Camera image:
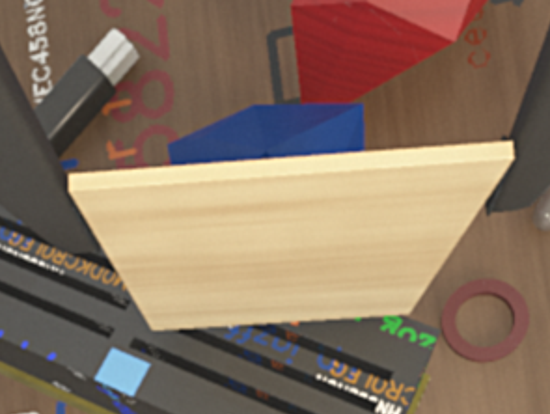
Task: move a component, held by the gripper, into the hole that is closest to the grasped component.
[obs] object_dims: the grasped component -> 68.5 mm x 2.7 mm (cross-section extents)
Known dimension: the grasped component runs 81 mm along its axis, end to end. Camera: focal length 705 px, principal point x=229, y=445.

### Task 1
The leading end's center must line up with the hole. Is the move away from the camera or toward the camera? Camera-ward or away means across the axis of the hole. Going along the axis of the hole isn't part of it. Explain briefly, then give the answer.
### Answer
Leading end at x=279, y=317, hole at x=272, y=329
Gap along the axis ≈ 3.5 mm
Pushed straight in, it lands at x=279, y=323
Its miss has a component of 4.7 px away from the camera
Scale that way ≈ 3.34 px/mm
Offset = 4.7 / 3.34 = 1.4 mm
Final answer: toward

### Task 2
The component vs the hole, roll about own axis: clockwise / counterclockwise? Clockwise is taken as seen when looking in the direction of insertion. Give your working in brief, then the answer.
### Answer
Across its leading end, its midline runs from x=153, y=325 to x=407, y=309
Matched to the hole, that would run from x=165, y=266 to x=396, y=369
So it's rolled about 28° counterclockwise
Final answer: counterclockwise

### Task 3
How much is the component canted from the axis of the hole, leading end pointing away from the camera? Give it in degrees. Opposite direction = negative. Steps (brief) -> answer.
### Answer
Leading end at x=279, y=317
50 mm back along its center line: x=283, y=244
If it were straight, that would be at x=266, y=204
The difference has a component of 39.2 px toward the camera
At about 4.37 px/mm, that's 39.2 / 4.37 = 9.0 mm
Its rear end leans asin(9.0 / 50) = 10° that way, so its leading end points away from the camera
Final answer: +10

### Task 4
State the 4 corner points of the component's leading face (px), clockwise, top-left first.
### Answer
x=153, y=320, x=407, y=304, x=407, y=314, x=153, y=330

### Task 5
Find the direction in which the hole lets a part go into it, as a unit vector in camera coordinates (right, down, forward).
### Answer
[0.12, 0.28, 0.95]

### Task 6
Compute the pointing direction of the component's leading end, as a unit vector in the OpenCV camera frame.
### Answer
[0.05, 0.11, 0.99]
